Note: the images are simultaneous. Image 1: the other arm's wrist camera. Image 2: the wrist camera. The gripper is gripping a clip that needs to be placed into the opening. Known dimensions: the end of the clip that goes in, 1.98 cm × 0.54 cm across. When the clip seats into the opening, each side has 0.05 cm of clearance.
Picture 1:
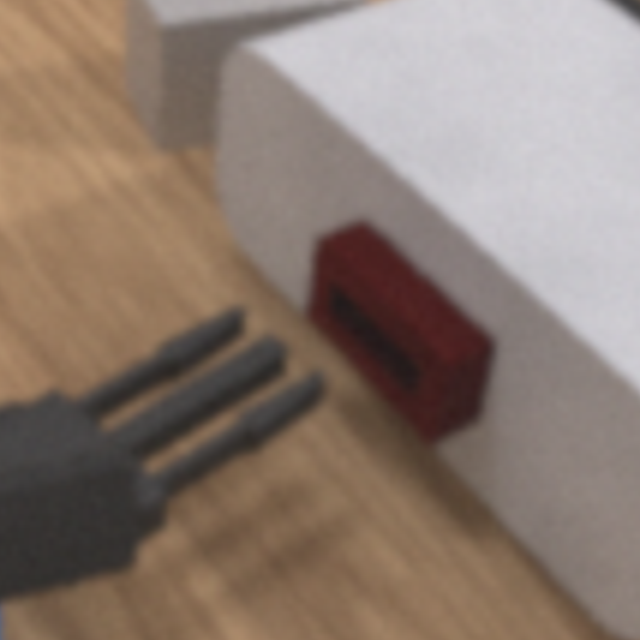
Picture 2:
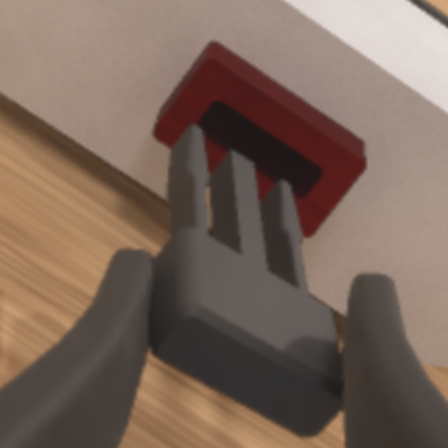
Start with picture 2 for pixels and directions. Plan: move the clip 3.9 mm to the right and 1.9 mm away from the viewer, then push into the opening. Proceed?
No. Swing the clip's back end 7 deg to the left and 6 deg toward the viewer, pivoting on its tip. Then make that move, and slide it straight in.

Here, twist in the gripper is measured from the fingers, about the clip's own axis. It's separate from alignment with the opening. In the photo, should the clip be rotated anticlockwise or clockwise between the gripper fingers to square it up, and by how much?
It should be rotated 32° anticlockwise between the fingers.

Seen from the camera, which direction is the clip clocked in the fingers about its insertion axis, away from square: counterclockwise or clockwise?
clockwise
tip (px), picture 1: (280, 352)
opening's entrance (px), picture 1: (372, 339)
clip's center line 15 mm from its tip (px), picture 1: (196, 404)
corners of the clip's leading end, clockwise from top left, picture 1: (237, 302), (327, 376), (323, 404), (235, 330)
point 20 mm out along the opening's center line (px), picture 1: (252, 390)
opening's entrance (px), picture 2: (259, 150)
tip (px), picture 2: (230, 168)
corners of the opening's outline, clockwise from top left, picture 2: (216, 96), (326, 170), (302, 201), (192, 128)
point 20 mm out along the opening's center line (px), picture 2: (254, 206)
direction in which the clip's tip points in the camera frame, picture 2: [-0.10, -0.37, 0.92]
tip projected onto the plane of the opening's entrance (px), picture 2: (235, 135)
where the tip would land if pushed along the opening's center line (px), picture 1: (353, 322)

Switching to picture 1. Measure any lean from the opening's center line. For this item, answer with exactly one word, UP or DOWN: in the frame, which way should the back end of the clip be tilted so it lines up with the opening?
UP

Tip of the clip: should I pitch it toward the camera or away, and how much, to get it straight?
Toward, 4°

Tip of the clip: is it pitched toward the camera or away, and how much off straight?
Away, 4°
